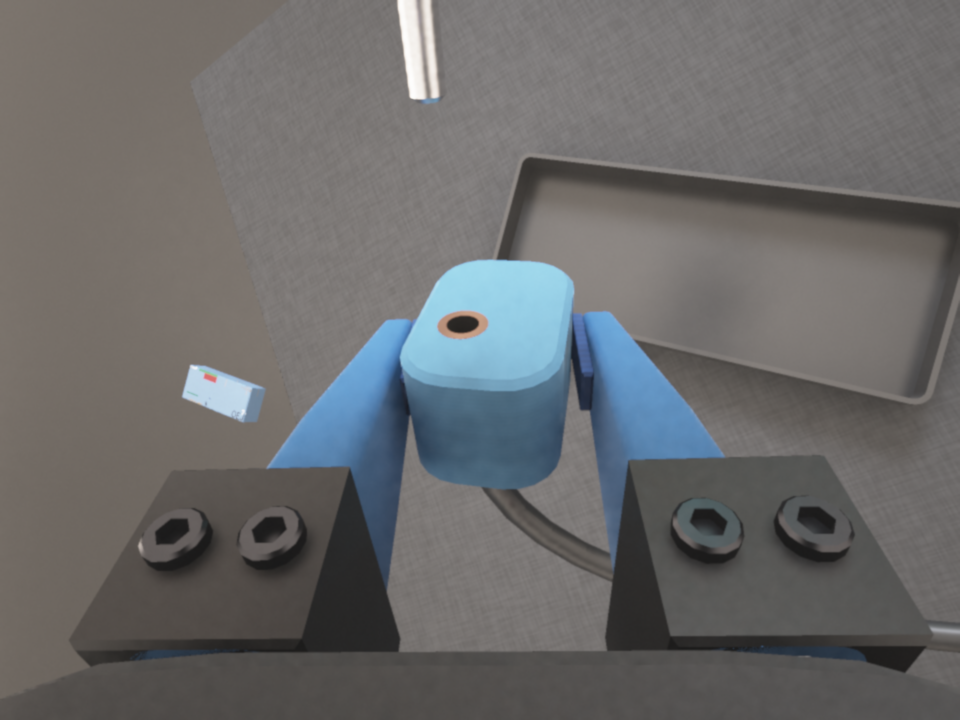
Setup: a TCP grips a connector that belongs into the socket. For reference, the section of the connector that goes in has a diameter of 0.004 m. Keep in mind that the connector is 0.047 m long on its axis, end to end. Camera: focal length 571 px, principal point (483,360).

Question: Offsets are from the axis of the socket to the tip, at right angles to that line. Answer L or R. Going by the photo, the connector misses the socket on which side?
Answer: L

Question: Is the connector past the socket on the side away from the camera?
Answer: No
